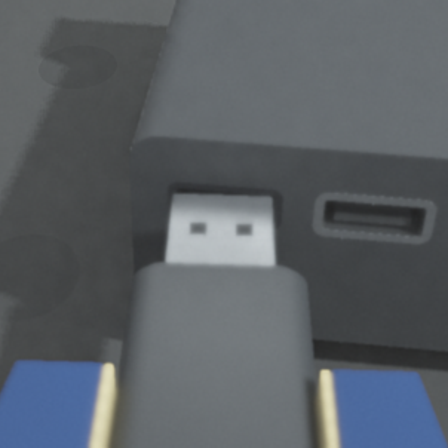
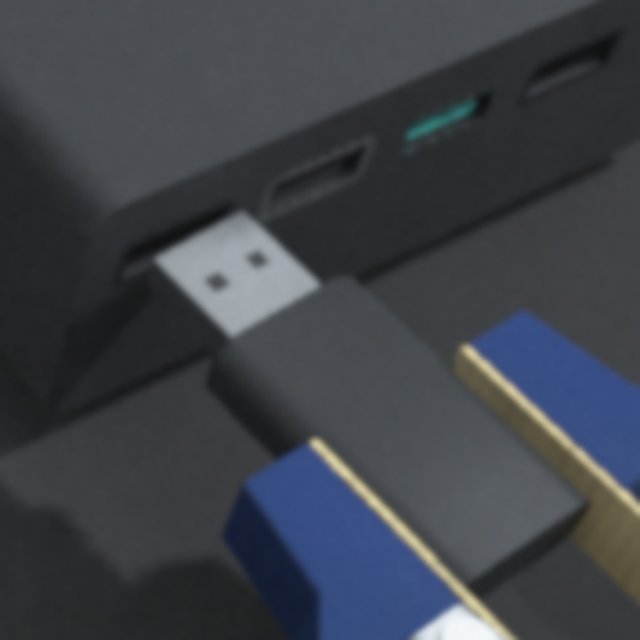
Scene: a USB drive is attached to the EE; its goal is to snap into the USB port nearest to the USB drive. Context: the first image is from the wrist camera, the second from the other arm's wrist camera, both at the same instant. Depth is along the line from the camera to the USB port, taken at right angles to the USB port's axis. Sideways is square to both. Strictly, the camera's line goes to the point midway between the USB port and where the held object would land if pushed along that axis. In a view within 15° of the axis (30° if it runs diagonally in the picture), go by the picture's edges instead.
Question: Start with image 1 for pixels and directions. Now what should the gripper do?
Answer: Swing the USB drive's tail end 4° left, pivoting on its leading end. Shift the USB drive 2 mm to the far side. Then slide it straight in.
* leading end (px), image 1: x=222, y=207
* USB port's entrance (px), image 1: x=225, y=206
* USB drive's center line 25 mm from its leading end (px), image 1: x=216, y=400
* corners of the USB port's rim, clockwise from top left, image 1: x=176, y=187, x=275, y=195, x=273, y=224, x=176, y=216
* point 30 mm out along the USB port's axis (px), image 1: x=195, y=437
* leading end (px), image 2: x=193, y=247
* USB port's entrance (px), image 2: x=174, y=243
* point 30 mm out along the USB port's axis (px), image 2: x=369, y=463
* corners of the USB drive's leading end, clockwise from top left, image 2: x=152, y=257, x=242, y=208, x=232, y=237, x=143, y=286
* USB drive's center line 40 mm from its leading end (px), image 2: x=492, y=542
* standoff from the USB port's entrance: 3 mm
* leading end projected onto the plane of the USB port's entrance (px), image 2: x=177, y=229
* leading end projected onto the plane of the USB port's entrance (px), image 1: x=224, y=192
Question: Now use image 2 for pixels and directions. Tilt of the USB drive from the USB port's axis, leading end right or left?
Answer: left
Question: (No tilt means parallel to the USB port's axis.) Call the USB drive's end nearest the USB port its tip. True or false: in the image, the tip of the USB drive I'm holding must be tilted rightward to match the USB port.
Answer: True
